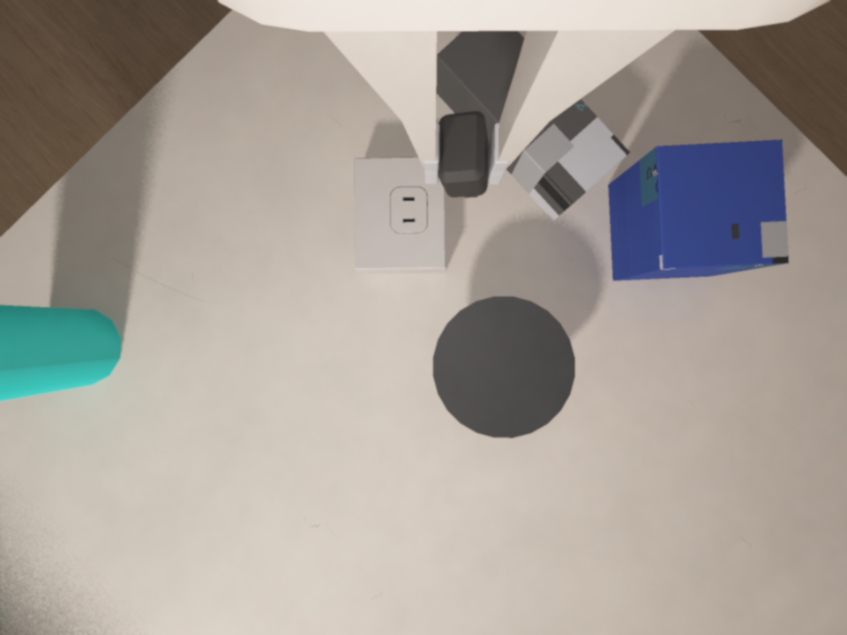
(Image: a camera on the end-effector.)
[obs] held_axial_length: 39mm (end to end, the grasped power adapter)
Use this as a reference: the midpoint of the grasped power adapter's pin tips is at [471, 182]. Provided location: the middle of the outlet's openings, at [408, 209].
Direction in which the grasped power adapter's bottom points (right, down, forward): [0.23, 0.01, 0.97]

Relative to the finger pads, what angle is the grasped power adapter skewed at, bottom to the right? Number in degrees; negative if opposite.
12
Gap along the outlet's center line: 44 mm
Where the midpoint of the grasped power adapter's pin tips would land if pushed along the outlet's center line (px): [464, 211]

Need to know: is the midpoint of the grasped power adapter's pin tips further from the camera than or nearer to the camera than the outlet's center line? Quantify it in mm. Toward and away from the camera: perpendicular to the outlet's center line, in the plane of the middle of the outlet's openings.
0 mm

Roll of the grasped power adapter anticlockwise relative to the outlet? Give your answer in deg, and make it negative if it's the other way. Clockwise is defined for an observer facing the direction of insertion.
-1
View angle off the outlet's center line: 18 degrees

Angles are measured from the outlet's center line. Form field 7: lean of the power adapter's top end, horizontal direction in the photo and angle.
Left, 12°

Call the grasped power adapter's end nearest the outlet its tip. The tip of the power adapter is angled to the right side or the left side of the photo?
It is angled to the right side.
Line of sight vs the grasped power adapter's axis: 22 degrees
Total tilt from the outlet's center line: 12 degrees
